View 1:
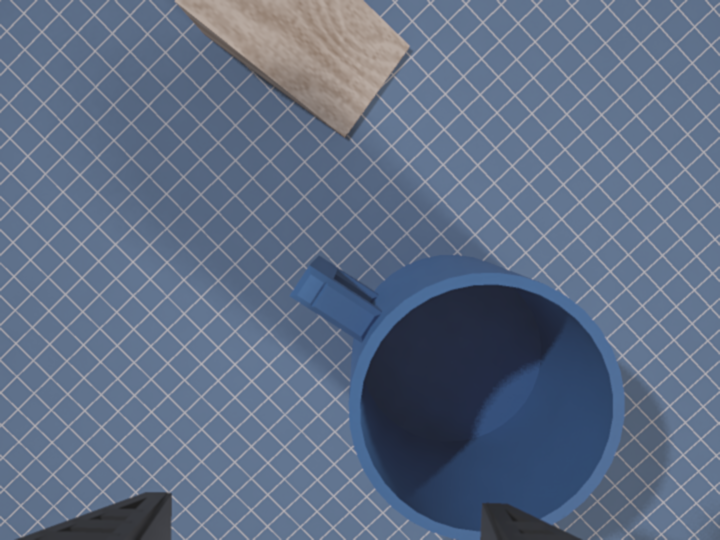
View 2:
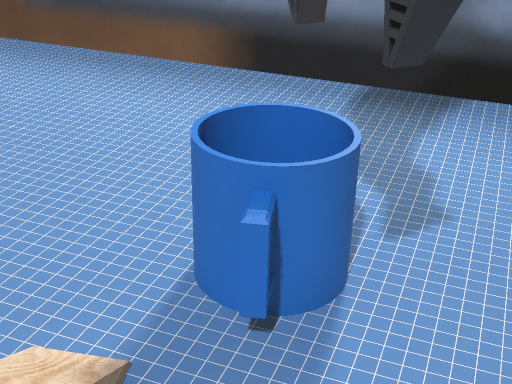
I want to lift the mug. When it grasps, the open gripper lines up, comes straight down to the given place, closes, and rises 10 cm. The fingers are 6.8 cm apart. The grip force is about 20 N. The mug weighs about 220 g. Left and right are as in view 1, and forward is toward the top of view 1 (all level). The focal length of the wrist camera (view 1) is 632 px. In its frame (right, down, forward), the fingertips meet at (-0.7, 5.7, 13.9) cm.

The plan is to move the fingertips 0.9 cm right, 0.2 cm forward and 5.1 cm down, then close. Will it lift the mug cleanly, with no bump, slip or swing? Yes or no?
No

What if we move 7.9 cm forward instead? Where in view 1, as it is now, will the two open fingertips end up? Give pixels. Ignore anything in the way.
(161, 161) and (486, 171)

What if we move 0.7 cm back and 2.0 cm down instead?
(196, 508) and (464, 517)

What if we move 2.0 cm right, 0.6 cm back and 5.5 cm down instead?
(291, 453) and (511, 460)

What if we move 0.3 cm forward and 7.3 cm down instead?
(236, 405) and (439, 411)

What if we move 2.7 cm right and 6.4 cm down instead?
(315, 424) and (526, 431)

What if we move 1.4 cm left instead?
(107, 521) and (415, 531)
